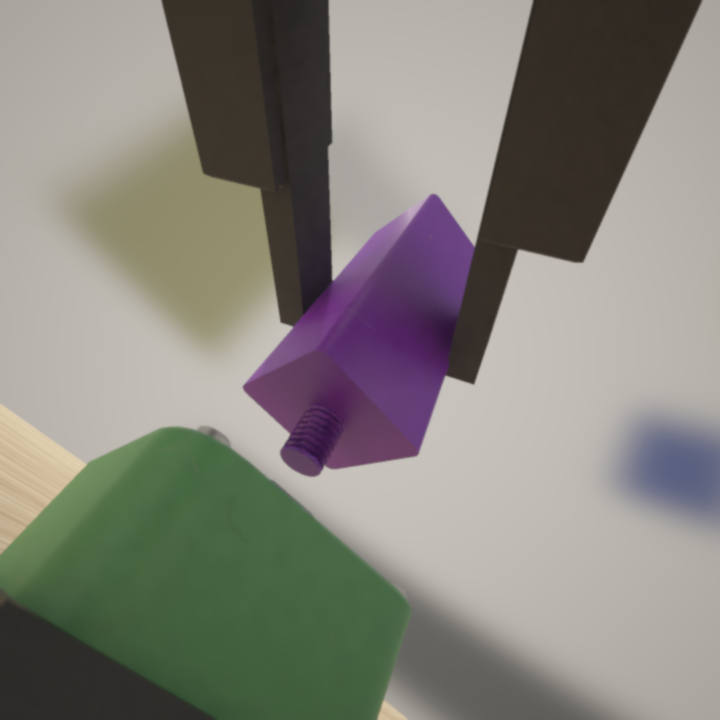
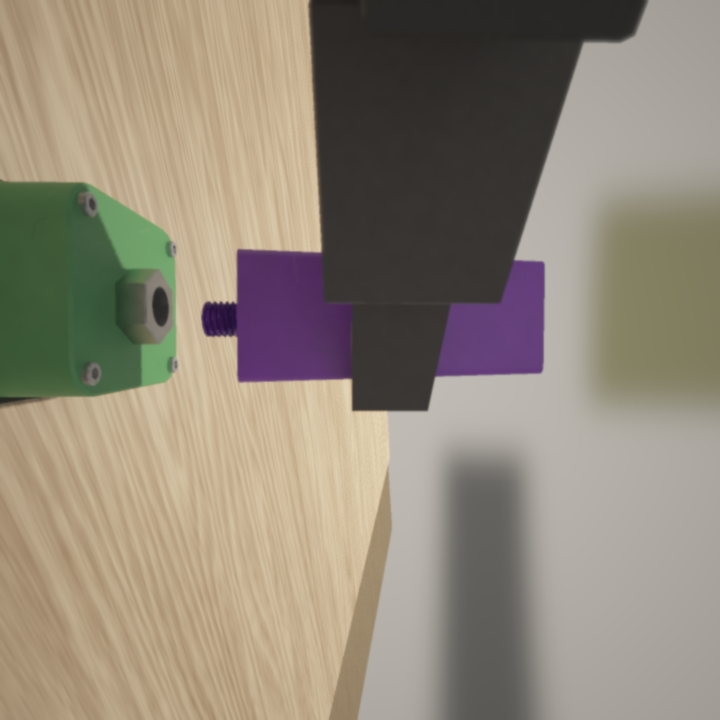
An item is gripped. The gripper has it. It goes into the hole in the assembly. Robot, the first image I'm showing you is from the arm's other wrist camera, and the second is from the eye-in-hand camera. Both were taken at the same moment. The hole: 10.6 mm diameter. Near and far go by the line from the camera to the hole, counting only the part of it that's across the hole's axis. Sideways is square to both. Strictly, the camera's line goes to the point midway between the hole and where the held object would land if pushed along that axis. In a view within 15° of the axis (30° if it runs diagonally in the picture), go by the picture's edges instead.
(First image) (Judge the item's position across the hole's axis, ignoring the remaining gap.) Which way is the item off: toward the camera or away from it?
Away from the camera, 4.1 mm.
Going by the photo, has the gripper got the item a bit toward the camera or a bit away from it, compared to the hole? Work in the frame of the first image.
A bit away from the camera, 4.1 mm.
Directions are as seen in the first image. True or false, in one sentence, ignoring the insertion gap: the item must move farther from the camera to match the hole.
False, it must not move farther from the camera.
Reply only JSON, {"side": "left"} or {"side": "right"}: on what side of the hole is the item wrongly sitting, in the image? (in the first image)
{"side": "right"}
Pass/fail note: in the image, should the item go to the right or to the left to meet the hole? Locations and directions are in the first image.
To the left
